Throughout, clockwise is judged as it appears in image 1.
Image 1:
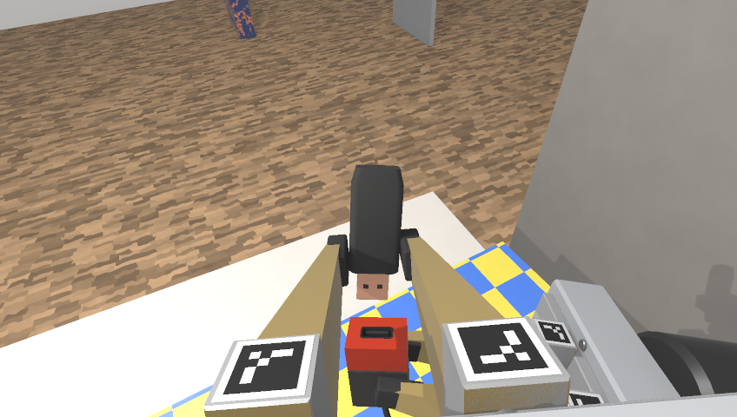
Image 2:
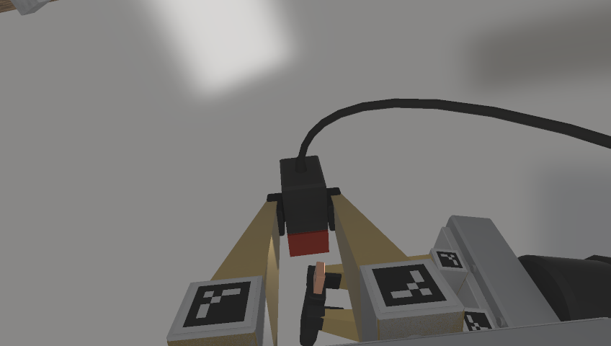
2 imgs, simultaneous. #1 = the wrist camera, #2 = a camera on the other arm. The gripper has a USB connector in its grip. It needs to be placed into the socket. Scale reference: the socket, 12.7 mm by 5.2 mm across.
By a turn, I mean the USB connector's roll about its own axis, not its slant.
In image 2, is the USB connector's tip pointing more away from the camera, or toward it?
Toward
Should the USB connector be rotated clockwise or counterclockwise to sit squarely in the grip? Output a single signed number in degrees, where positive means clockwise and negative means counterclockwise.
1
